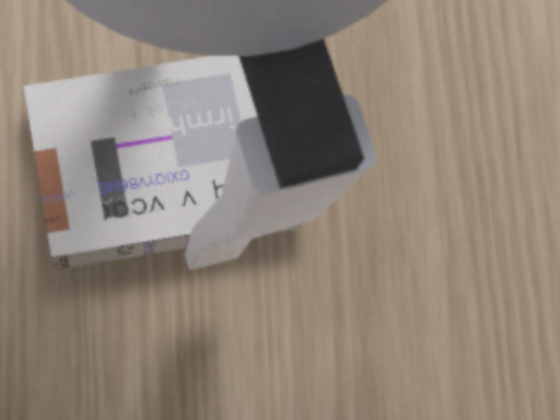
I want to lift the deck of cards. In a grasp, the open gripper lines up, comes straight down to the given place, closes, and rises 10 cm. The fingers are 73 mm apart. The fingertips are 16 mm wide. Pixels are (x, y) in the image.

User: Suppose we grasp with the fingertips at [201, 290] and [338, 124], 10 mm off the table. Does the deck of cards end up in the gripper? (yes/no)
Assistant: no
